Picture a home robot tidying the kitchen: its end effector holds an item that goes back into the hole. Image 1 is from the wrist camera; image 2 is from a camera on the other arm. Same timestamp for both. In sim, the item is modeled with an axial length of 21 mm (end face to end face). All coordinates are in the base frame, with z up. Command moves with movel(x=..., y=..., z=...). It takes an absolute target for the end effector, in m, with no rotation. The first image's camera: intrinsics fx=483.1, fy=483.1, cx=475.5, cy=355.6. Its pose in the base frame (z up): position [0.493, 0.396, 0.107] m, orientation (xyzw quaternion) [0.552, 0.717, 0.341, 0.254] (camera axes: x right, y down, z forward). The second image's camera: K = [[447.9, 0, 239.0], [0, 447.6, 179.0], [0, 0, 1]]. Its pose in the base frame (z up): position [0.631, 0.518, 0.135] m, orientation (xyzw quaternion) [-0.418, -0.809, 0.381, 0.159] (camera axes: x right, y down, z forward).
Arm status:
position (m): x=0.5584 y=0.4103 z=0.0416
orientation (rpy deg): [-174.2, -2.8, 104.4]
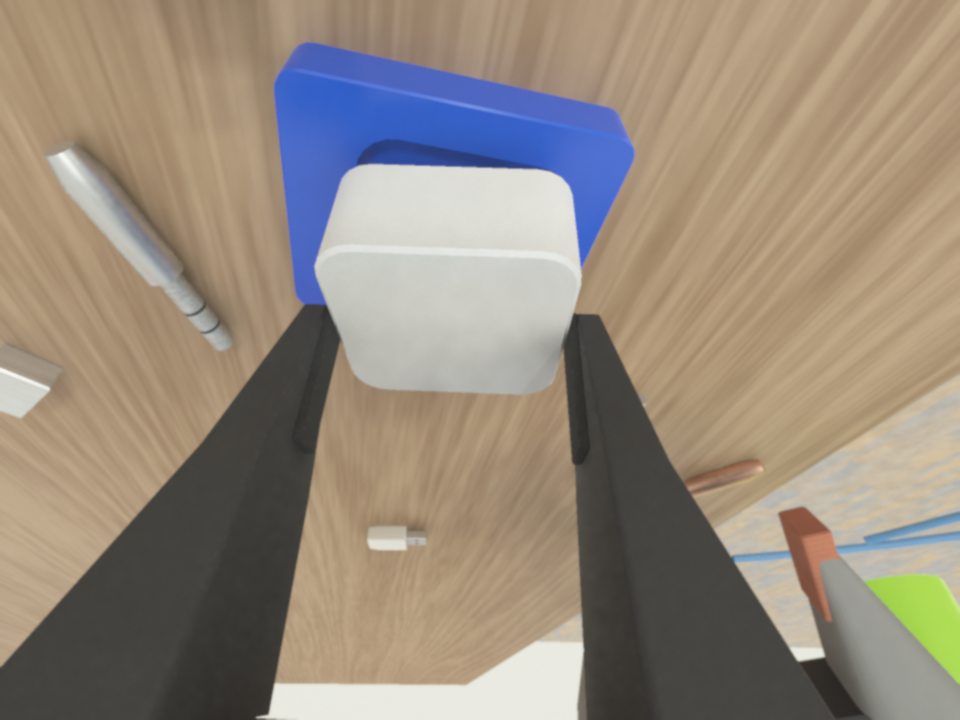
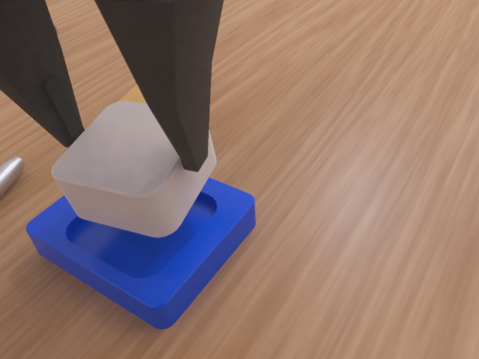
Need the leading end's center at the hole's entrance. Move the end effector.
movel(x=0.5649, y=0.4106, z=0.0299)

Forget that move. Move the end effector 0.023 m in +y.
movel(x=0.5584, y=0.4333, z=0.0416)

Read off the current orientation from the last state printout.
[-174.2, -2.8, 104.4]
